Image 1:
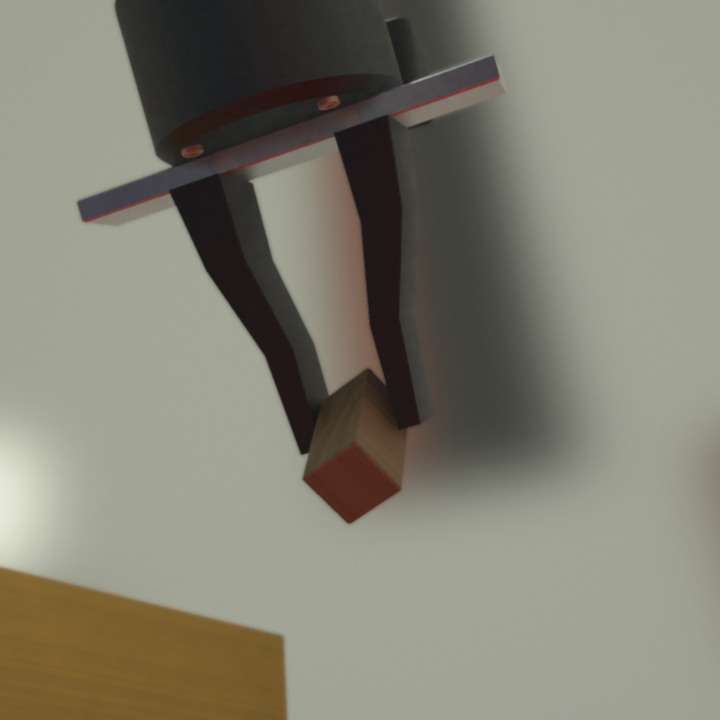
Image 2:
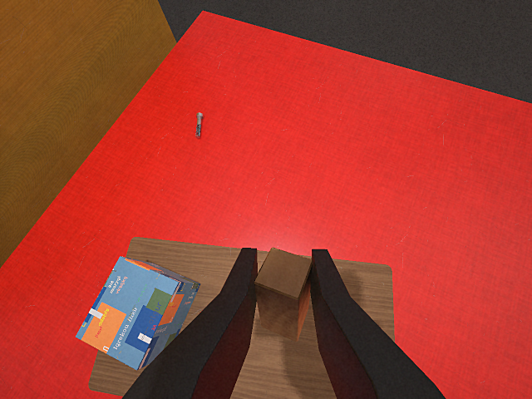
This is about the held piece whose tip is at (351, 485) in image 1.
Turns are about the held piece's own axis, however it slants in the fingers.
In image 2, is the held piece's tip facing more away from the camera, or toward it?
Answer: away

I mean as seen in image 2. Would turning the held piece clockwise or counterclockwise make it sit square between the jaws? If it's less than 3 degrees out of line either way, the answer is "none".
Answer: counterclockwise
